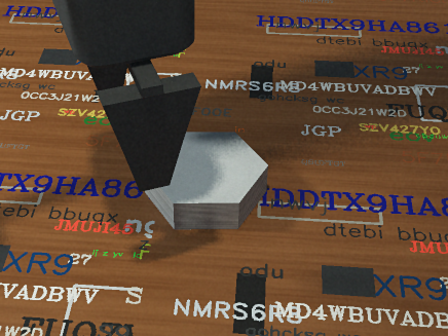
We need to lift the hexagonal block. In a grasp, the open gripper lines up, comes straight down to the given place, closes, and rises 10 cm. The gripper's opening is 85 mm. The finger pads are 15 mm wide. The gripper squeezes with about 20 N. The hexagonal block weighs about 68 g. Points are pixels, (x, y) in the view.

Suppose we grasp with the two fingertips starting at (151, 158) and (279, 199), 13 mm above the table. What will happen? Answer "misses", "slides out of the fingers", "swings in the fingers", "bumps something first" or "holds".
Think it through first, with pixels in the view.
Way in: clear.
The fingers overlap it by 8 mm from their tips.
Width at the pads: 65 mm
Once gripped, the pads press on it head-on.
Weight: about 68 g
Center of mass: (205, 178), 1 mm horizontally from the middle of where it's gripped
The pads can hold that.
Answer: holds
